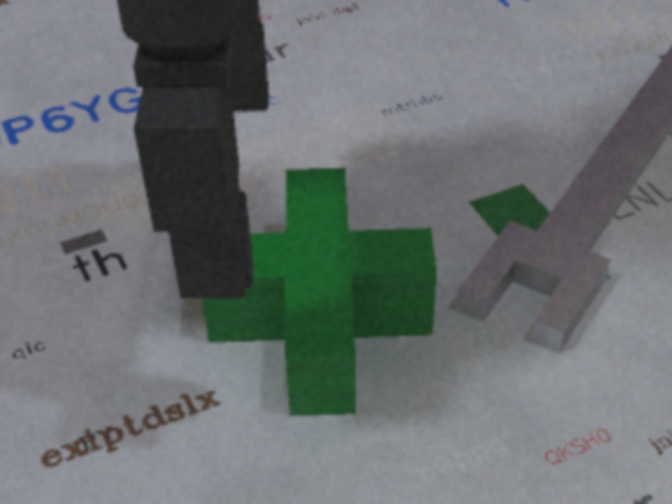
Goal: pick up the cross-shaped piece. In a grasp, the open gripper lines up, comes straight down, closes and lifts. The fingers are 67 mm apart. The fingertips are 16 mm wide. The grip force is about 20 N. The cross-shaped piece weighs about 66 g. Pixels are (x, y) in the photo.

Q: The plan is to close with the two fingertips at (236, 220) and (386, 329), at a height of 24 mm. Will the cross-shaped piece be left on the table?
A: No
